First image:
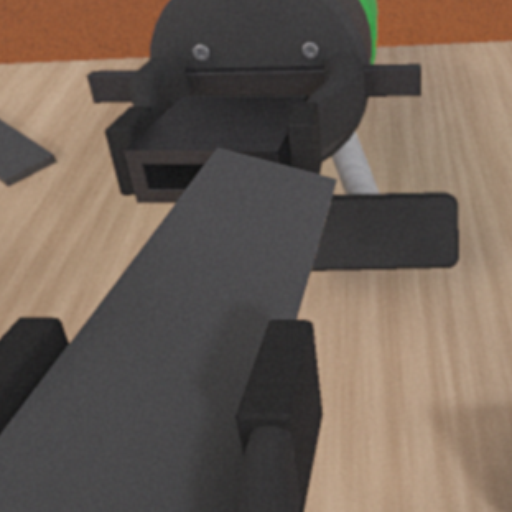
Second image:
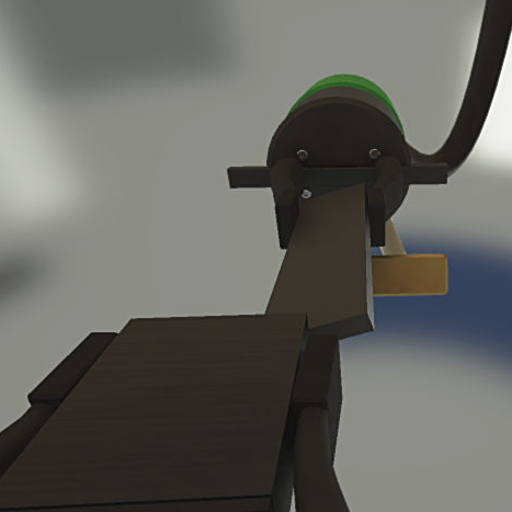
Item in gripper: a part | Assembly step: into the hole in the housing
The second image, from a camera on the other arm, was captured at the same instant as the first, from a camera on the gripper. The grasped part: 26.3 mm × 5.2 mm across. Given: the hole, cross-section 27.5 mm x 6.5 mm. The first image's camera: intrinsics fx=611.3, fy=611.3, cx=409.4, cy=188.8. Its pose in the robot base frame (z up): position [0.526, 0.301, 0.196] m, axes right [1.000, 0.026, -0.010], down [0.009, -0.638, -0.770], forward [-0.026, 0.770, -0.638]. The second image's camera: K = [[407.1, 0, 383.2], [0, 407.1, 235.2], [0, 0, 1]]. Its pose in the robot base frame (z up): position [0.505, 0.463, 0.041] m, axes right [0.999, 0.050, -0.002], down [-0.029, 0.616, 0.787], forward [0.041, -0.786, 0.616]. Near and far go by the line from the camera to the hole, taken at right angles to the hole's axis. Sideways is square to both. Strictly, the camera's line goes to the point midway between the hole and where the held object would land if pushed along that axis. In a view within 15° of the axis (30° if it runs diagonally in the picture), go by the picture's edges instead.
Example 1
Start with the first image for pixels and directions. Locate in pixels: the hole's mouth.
(205, 177)
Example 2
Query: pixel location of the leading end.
(276, 173)
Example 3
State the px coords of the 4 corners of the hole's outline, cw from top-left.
(142, 164), (263, 165), (267, 190), (148, 190)
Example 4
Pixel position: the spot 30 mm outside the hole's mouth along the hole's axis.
(152, 251)
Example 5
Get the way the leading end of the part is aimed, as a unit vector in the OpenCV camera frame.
[0.03, -0.46, 0.89]
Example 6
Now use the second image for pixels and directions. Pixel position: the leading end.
(314, 337)
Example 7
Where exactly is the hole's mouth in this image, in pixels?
(225, 341)
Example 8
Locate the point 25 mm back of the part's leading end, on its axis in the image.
(323, 277)
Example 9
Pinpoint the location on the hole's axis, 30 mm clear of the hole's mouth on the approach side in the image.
(258, 267)
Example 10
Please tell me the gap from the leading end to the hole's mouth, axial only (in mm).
4.1
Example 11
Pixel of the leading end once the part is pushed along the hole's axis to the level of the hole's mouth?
(312, 350)
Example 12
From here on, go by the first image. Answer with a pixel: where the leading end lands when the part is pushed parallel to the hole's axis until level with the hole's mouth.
(280, 165)
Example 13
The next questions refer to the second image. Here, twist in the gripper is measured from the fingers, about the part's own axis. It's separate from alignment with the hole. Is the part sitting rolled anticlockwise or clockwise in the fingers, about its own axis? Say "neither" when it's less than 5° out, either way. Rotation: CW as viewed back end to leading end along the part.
clockwise
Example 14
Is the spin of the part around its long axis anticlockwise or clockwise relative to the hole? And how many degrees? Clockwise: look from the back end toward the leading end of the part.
17° clockwise
